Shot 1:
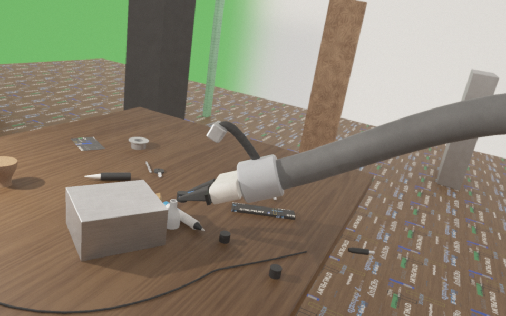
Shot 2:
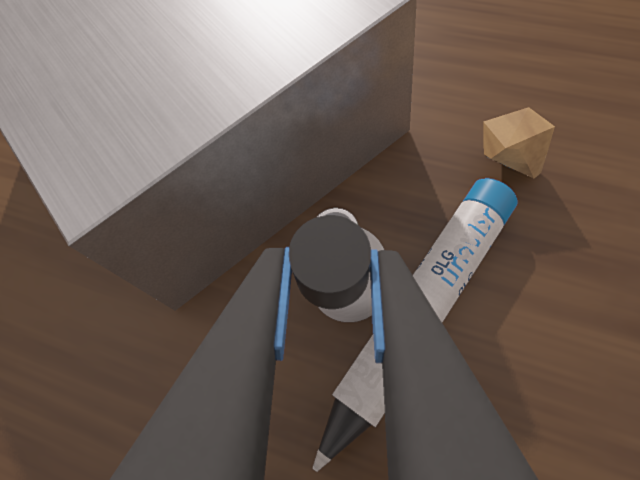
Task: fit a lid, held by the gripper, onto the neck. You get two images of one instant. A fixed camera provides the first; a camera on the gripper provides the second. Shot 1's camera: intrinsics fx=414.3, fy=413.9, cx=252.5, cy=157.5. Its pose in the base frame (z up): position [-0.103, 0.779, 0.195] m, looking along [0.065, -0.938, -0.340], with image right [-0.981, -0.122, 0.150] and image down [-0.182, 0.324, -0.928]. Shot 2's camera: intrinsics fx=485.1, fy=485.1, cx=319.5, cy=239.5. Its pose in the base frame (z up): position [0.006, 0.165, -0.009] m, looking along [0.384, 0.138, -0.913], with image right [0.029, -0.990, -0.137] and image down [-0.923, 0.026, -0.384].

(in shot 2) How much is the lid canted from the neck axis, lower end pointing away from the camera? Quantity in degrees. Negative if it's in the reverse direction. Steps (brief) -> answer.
Lower end at x=332, y=273
10 mm back along its center line: x=330, y=259
If it were straight, that would be at x=327, y=259
The difference has a component of 1.0 px closer to the camera
At about 4.2 px/mm, that's 1.0 / 4.2 = 0.2 mm
Its back end leans asin(0.2 / 10) = 1° that way, so its lower end points farther from the camera
Answer: 1
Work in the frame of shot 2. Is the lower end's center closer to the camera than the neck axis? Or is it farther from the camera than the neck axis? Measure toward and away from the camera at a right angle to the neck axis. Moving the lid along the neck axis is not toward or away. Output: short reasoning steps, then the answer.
Shot 2: lower end at x=332, y=273, neck at x=334, y=229
Shot 1: lower end at x=181, y=200, neck at x=173, y=200
Let g be the gap along the axis, d the offset away from shot 2's camera, and s the offset to the right in shot 2
s ≈ -3.8 mm
In shot 2 it looks -10.2 mm out along the axis: 0.42 g + 0.91 d + 0.03 s = -10.2
In shot 1 it looks 0.9 mm out along the axis: 0.89 g - 0.02 d + 0.45 s = 0.9
Solving: g = 2.7 mm, d = -12.3 mm
Answer: Closer
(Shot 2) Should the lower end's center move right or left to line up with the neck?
Right
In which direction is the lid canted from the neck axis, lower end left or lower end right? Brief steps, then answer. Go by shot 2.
Lower end at x=332, y=273
10 mm back along its center line: x=330, y=259
If it were straight, that would be at x=327, y=259
The difference has a component of 3.2 px right
At about 4.51 px/mm, that's 3.2 / 4.51 = 0.7 mm
Its back end leans asin(0.7 / 10) = 4° that way, so its lower end points left
Answer: Left
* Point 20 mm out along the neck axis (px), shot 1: x=174, y=189
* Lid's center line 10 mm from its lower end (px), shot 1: x=182, y=195
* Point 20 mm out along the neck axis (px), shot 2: x=324, y=192
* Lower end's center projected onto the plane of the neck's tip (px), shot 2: x=333, y=277
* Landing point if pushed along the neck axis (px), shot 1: x=181, y=202
